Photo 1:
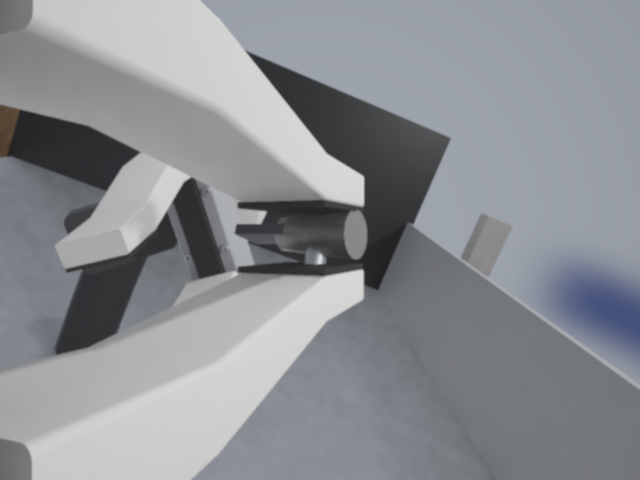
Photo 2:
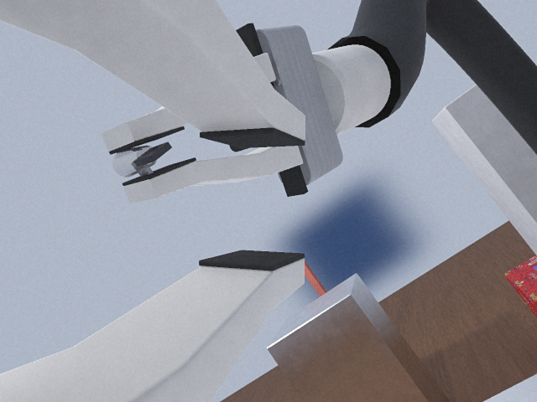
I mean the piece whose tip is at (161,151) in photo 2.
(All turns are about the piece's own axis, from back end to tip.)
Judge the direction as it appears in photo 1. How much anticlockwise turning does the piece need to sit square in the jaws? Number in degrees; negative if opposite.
+16
